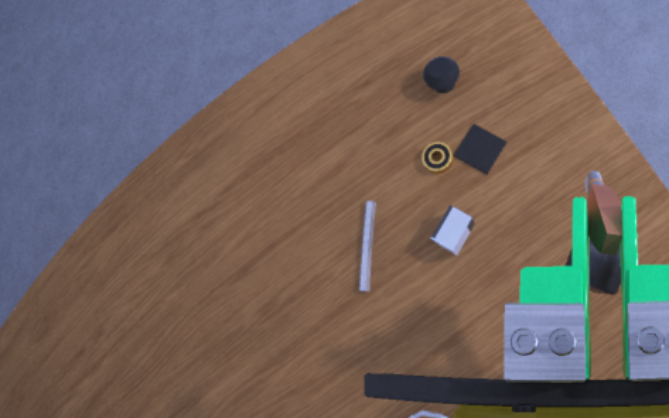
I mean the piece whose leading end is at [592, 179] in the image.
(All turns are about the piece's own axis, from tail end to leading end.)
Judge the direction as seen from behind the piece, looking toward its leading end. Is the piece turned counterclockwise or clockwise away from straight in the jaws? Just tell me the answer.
Clockwise

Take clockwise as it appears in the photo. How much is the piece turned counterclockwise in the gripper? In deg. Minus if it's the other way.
-15.9

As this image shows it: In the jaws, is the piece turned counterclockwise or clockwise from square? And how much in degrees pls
Clockwise, 15.9°
